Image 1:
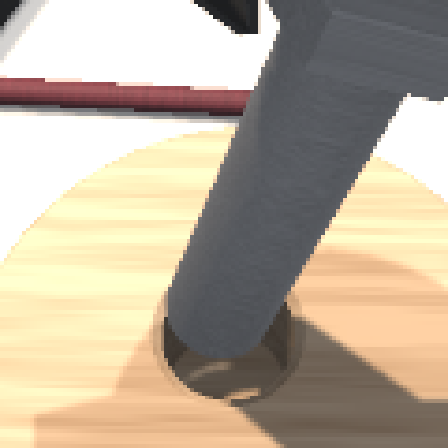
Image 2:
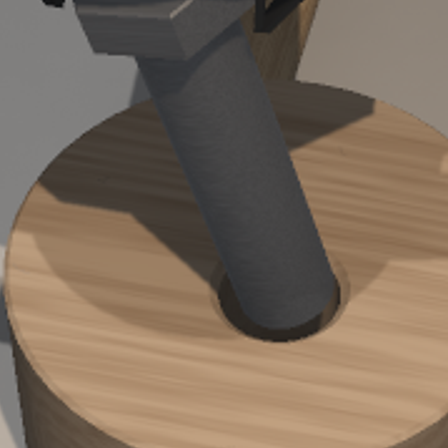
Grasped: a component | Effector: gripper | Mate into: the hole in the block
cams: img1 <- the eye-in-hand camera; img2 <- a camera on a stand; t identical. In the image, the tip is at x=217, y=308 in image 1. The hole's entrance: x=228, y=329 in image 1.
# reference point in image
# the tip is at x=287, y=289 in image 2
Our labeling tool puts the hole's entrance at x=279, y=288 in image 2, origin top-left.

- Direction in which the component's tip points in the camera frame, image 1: [-0.29, 0.65, 0.70]
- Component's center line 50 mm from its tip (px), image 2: x=226, y=137
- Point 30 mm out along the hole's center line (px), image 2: x=280, y=194
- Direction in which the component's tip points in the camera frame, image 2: [0.17, 0.62, 0.77]
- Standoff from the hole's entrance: 3.7 mm
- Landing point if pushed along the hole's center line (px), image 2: x=287, y=300
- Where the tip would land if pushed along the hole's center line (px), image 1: x=217, y=315
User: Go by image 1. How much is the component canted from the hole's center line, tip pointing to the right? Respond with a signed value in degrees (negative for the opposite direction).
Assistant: -14
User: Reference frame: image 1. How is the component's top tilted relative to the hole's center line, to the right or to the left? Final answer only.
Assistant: Right
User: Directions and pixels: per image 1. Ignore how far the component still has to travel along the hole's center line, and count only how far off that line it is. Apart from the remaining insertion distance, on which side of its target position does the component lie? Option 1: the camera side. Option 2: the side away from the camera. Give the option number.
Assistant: 2
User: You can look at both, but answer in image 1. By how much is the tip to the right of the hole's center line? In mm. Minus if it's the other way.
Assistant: -2.3
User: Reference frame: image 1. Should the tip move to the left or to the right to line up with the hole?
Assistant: Right
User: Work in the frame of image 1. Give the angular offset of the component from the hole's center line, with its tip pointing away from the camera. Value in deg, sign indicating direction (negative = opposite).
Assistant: -5
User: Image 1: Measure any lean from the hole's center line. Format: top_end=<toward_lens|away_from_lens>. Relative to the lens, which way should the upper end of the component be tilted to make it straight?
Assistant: top_end=toward_lens
